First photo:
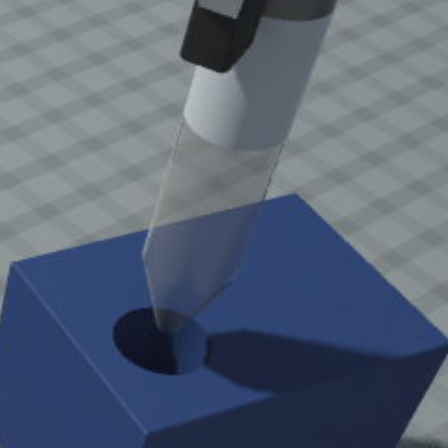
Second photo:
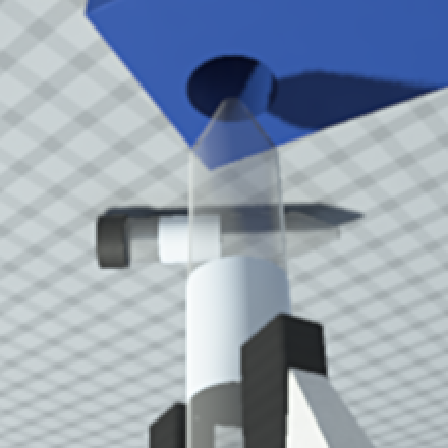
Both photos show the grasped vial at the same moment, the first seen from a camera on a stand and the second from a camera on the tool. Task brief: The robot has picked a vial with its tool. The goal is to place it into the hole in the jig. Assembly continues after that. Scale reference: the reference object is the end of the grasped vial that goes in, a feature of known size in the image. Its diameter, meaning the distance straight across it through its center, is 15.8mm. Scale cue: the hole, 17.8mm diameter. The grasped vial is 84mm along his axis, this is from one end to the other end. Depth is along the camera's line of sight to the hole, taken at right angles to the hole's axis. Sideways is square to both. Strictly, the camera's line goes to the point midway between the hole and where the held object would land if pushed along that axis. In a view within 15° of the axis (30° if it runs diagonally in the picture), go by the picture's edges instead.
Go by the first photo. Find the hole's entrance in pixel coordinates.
(162, 340)

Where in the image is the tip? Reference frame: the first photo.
(168, 326)

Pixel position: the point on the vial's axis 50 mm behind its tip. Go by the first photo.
(254, 68)

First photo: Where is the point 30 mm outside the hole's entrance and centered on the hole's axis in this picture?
(208, 201)

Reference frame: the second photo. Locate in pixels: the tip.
(232, 105)

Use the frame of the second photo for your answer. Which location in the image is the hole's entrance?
(232, 89)

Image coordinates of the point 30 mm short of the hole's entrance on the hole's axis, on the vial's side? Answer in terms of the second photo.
(235, 209)

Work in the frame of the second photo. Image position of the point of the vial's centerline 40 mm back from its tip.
(238, 278)

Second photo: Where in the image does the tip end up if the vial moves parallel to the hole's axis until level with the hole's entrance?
(232, 91)

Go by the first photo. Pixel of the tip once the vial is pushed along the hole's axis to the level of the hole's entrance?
(162, 342)
